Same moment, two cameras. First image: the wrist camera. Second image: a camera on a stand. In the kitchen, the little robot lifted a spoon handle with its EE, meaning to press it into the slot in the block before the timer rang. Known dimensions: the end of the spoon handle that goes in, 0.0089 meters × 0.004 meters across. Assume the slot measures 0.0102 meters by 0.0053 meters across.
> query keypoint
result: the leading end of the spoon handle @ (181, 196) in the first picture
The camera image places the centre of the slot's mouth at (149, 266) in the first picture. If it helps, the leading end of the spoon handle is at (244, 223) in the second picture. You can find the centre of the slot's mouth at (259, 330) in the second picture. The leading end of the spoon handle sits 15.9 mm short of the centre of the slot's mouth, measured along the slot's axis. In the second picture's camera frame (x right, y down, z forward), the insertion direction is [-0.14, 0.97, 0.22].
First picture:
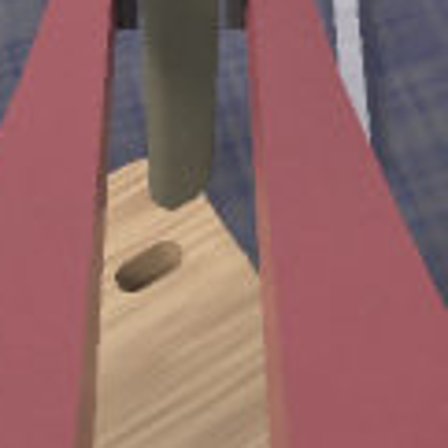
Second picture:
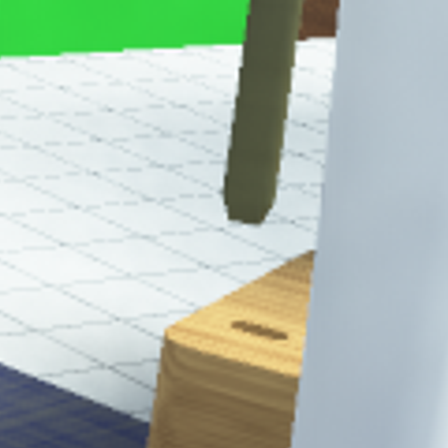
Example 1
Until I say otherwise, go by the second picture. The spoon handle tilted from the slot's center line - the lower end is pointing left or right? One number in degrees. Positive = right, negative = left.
1
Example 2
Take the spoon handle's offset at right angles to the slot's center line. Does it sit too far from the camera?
Yes.
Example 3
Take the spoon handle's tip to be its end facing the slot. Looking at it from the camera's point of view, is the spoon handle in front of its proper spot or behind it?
behind
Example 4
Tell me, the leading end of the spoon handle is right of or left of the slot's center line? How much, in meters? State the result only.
left, 0.0050 m
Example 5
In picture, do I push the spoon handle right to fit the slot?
Yes
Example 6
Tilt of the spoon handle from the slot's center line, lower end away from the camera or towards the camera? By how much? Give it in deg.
towards, 12°
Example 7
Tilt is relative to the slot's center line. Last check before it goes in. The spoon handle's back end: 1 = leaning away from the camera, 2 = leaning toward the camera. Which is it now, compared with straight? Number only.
1
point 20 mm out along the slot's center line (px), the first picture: (121, 187)
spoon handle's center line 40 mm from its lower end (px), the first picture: (181, 34)
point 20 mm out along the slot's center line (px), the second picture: (277, 212)
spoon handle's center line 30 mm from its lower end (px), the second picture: (270, 39)
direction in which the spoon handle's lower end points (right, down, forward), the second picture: [-0.14, 0.99, 0.01]
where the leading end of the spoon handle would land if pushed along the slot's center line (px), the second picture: (230, 316)
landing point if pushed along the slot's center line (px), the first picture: (200, 259)
